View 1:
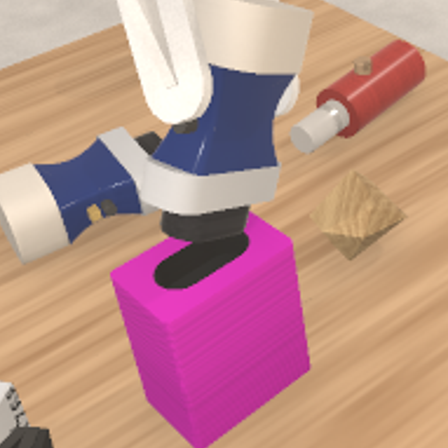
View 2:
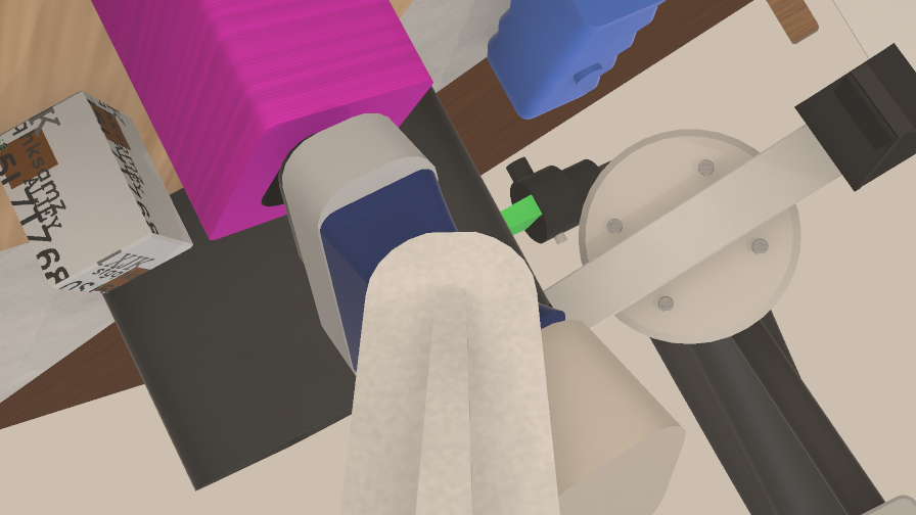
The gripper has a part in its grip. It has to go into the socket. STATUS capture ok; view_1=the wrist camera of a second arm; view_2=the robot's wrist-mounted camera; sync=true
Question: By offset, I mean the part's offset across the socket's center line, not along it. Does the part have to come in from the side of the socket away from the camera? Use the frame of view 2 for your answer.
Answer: No
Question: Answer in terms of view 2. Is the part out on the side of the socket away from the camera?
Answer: No
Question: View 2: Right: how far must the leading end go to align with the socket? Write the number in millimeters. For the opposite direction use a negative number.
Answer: 0.4
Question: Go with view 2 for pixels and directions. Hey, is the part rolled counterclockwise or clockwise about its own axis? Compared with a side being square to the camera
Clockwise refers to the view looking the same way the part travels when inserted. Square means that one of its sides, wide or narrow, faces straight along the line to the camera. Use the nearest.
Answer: clockwise
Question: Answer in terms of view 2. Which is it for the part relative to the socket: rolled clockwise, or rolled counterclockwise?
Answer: counterclockwise
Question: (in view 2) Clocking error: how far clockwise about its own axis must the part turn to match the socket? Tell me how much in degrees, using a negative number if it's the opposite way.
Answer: 14.3
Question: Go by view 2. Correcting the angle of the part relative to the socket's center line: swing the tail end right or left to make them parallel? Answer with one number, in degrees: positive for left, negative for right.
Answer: 8.2
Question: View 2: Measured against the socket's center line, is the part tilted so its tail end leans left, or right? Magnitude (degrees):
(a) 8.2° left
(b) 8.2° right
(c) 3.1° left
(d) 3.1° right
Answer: b
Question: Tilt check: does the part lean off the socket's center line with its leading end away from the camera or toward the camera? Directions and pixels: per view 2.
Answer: away
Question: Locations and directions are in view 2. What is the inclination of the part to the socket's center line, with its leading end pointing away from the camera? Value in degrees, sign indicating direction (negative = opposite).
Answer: 28.0
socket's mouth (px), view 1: [202, 257]
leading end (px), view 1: [203, 229]
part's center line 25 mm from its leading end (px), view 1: [223, 133]
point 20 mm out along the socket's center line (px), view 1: [188, 193]
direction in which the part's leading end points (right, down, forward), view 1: [-0.23, 0.96, 0.17]
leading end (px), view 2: [327, 199]
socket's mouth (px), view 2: [313, 166]
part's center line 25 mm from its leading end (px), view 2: [420, 316]
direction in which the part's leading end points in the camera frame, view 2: [-0.55, -0.63, 0.55]
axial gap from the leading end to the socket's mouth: 6.2 mm
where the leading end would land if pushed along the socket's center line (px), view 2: [308, 161]
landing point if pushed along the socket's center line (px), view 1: [207, 248]
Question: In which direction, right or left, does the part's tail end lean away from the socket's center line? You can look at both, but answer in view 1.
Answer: right
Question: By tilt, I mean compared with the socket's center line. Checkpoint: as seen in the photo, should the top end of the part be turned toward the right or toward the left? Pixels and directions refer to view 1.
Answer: left
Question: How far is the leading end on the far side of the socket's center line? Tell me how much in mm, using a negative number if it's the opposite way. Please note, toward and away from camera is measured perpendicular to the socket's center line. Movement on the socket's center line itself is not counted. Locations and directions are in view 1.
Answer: 3.0
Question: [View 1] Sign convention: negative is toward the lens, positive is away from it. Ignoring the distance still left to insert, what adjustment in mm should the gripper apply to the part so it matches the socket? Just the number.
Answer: -3.0
